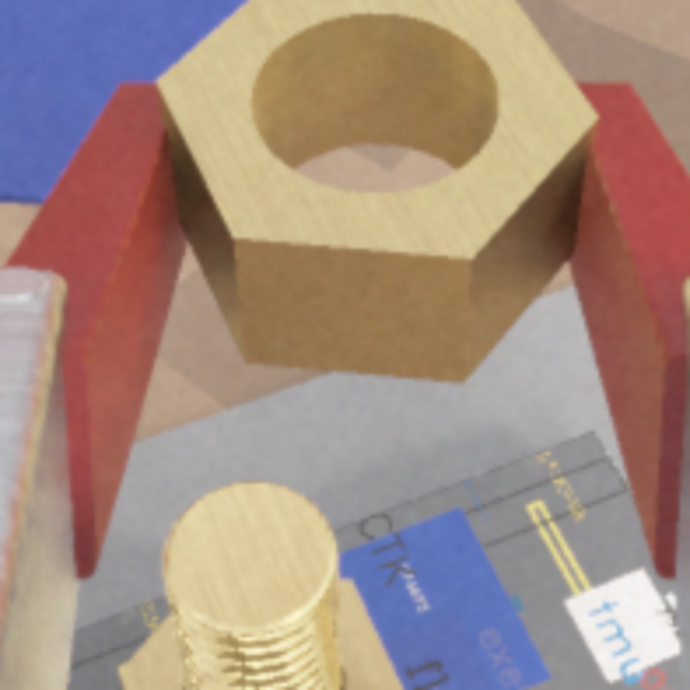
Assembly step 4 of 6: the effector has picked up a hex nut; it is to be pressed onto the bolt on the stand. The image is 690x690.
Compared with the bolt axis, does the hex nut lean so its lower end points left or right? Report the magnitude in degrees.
0°
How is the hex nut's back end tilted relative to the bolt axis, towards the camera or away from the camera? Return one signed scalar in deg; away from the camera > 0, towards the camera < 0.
0
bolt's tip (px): [250, 553]
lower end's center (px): [375, 229]
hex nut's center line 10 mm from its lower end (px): [375, 155]
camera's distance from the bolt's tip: 20.6 cm
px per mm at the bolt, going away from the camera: 8.0
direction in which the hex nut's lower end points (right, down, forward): [0.00, 0.68, 0.73]
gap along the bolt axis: 55.4 mm
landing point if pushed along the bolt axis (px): [375, 542]
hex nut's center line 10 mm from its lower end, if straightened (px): [375, 155]
